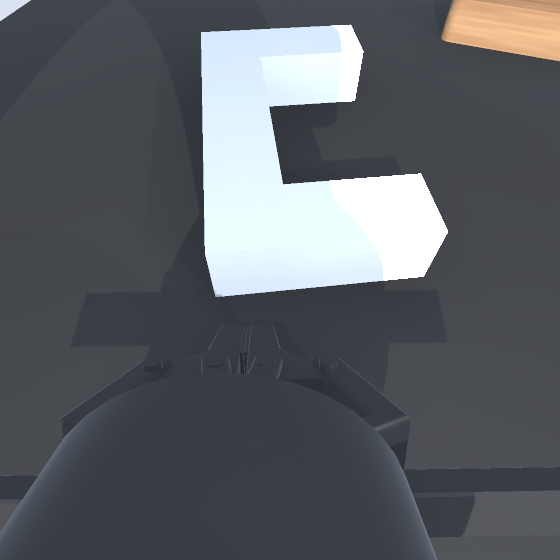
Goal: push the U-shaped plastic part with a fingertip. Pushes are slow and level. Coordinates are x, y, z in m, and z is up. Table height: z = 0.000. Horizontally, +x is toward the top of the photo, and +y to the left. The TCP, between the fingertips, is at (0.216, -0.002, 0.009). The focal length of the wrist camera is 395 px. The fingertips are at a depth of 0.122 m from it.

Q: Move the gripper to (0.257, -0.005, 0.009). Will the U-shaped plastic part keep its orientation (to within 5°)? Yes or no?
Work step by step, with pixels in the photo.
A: The push goes from (248, 351) to (261, 247).
In the photo, it goes mostly up.
The center of mass is at (275, 137). Projected to the push's height, it's at (275, 145).
The push's line passes through the center of mass.
Pushing up, through the center of mass, slides it with almost no turn.
Answer: Yes

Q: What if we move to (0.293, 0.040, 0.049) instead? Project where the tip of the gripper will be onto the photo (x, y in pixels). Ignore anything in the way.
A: (126, 86)

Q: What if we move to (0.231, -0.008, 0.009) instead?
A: (267, 310)
